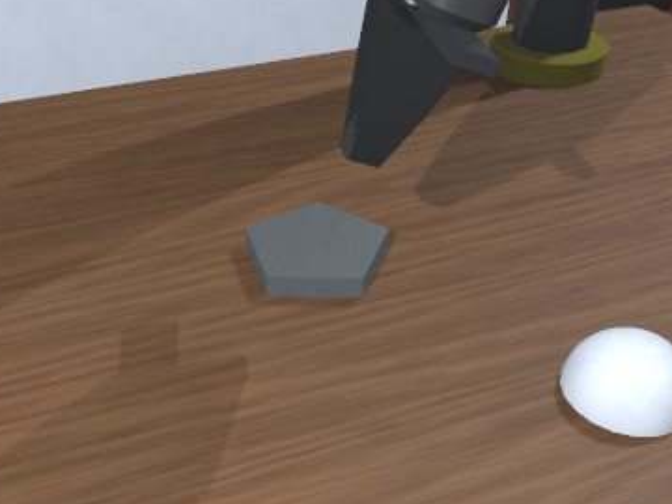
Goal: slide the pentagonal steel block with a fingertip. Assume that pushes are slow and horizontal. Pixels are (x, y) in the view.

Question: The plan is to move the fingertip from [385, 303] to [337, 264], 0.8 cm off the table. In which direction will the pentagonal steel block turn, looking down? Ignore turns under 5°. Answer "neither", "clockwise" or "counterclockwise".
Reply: neither
